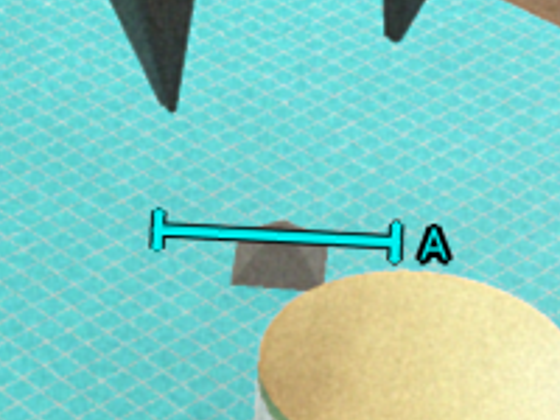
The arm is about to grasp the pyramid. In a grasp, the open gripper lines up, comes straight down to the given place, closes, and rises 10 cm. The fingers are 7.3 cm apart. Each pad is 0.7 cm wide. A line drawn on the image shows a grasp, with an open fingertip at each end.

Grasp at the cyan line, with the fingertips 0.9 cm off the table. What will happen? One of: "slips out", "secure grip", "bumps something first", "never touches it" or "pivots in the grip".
slips out
